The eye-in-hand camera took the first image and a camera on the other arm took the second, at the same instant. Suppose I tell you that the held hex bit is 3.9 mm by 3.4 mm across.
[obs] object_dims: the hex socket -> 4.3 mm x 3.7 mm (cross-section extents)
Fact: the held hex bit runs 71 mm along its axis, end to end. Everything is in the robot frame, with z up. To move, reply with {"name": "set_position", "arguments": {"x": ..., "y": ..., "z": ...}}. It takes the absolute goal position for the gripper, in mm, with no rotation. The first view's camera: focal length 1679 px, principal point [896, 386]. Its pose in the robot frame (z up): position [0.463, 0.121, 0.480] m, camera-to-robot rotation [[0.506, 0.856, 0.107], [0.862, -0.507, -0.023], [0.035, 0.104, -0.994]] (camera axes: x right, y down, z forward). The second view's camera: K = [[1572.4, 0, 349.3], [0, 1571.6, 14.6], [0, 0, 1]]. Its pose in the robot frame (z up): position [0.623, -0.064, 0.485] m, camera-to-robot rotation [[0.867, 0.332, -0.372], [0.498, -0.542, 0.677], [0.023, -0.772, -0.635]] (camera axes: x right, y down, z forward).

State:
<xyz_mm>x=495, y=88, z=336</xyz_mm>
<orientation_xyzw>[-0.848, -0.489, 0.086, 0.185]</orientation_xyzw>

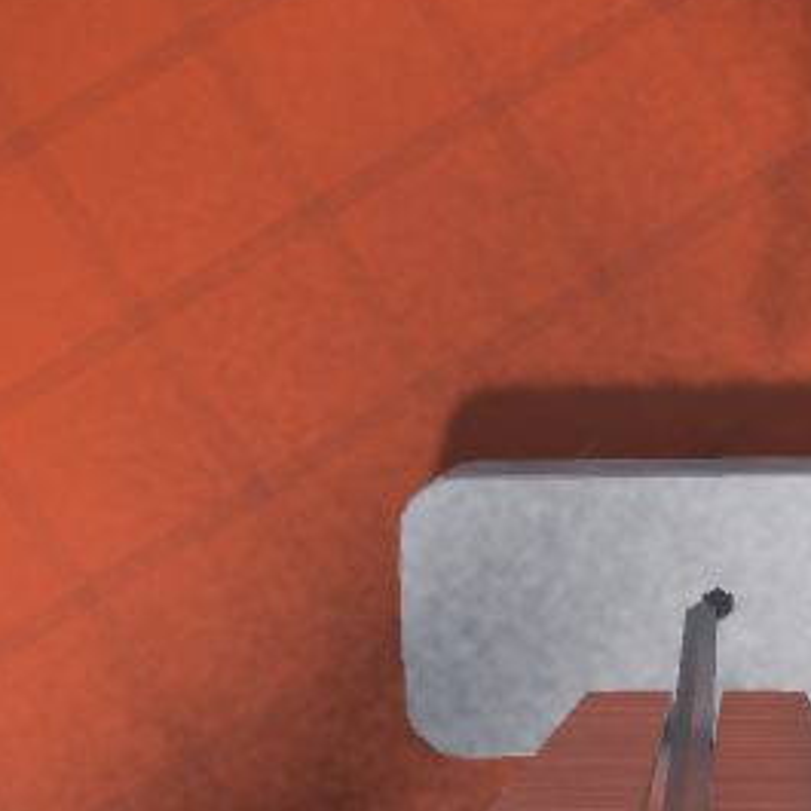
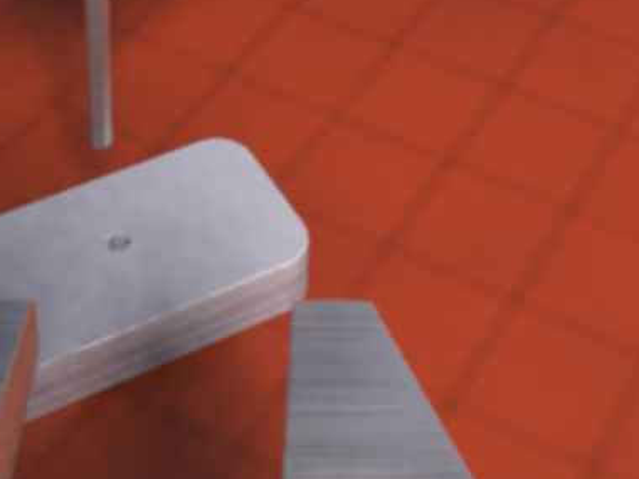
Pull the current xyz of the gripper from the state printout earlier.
x=495, y=88, z=336
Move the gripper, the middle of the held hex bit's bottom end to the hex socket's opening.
{"name": "set_position", "arguments": {"x": 498, "y": 86, "z": 315}}
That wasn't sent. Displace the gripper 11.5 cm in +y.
{"name": "set_position", "arguments": {"x": 495, "y": 203, "z": 336}}
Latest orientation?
[-0.848, -0.489, 0.086, 0.185]
